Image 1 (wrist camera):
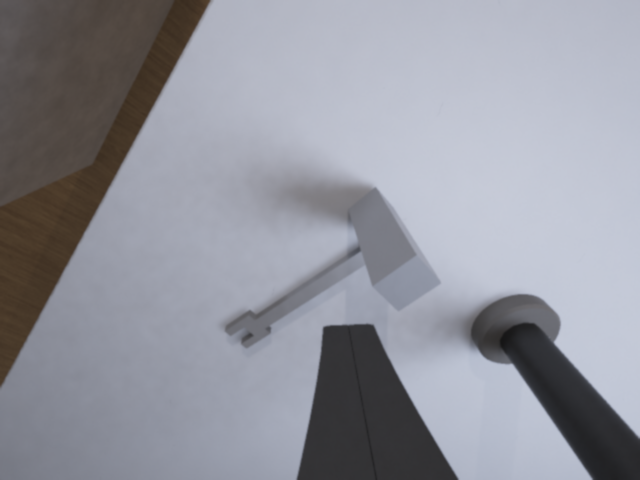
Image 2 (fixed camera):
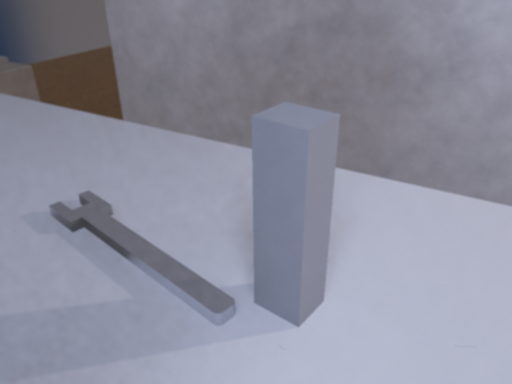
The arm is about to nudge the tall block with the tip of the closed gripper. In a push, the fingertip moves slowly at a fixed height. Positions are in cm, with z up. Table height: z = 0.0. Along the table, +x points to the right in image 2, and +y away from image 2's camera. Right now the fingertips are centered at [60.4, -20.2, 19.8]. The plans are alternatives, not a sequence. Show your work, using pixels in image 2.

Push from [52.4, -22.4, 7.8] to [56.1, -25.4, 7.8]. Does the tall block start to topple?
Center of mass: [292, 219]
Path: [219, 159] to [287, 183]
The push is 7.8 cm up, and the edge of the base is 1.6 cm past the center of mass.
Tipping takes table friction over about 0.2, and most tables have more.
Answer: Yes.

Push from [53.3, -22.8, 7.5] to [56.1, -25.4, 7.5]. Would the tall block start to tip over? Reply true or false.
Center of mass: [292, 219]
Path: [233, 166] to [286, 187]
The push is 7.5 cm up, and the edge of the base is 1.6 cm past the center of mass.
Tipping takes table friction over about 0.2, and most tables have more.
Answer: true
